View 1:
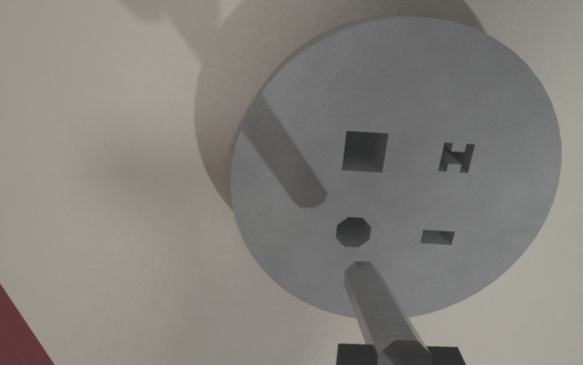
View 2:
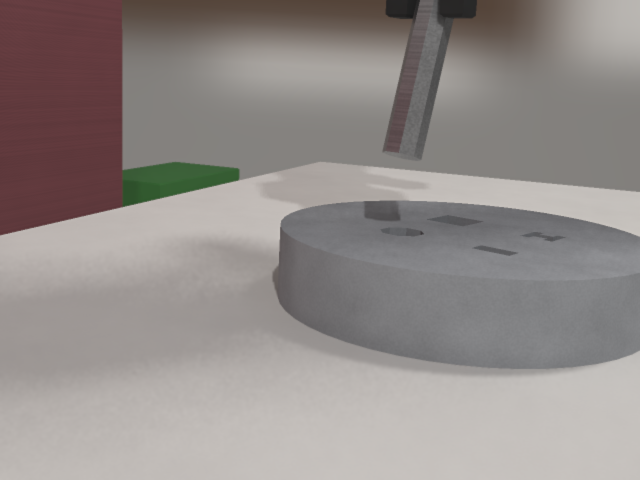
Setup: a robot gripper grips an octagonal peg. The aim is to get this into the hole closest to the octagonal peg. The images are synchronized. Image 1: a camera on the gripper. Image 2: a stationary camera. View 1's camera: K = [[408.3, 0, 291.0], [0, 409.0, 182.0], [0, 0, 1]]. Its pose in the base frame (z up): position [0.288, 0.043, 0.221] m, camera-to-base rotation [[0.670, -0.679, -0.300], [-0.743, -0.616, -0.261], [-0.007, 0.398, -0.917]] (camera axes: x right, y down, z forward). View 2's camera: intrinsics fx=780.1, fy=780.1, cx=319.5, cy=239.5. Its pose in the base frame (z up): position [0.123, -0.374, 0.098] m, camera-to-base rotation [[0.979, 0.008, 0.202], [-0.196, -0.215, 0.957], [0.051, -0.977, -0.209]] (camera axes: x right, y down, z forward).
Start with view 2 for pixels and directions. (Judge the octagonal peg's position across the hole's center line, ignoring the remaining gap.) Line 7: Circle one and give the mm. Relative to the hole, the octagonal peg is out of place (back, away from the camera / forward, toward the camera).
Forward, toward the camera, 4 mm
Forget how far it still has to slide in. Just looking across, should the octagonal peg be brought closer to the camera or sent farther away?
farther away
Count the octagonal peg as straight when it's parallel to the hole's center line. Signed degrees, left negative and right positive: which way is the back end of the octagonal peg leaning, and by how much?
+9°
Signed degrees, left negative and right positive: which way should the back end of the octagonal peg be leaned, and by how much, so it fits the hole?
-9°
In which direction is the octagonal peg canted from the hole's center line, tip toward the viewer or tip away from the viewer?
Toward
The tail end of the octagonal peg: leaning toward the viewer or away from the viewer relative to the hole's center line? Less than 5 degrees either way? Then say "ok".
Away
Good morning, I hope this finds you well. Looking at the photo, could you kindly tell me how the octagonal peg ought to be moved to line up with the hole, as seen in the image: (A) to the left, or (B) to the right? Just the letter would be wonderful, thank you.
B
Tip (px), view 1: [361, 277]
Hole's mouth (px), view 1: [353, 232]
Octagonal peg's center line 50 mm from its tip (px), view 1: [388, 332]
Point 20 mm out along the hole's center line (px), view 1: [358, 253]
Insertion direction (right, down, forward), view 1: [0.01, -0.40, 0.92]
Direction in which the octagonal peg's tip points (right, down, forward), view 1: [-0.01, -0.14, 0.99]
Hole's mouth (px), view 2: [402, 231]
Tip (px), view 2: [401, 156]
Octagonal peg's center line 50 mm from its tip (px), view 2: [428, 40]
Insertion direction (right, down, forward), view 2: [-0.05, 0.98, 0.21]
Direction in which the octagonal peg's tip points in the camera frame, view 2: [-0.22, 0.97, 0.00]
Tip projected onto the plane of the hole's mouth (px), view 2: [396, 232]
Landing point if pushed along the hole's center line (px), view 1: [352, 239]
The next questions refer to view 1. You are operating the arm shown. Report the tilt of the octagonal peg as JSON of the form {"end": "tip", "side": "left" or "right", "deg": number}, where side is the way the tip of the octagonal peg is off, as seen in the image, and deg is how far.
{"end": "tip", "side": "left", "deg": 5}
